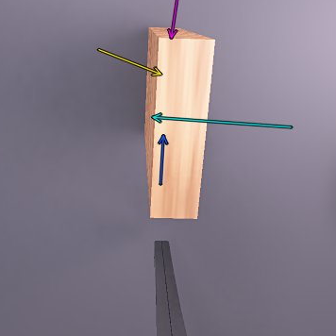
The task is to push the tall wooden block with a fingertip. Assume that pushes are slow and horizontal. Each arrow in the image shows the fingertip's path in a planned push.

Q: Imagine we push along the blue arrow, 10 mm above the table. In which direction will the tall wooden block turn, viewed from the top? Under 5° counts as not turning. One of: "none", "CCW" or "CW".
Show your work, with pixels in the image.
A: The push goes from (160, 184) to (163, 135).
In the image, it goes mostly up.
The center of mass is at (167, 102). Projected to the push's height, it's at (163, 88).
The push's line passes through the center of mass.
Pushing up, through the center of mass, slides it with almost no turn.
Answer: none
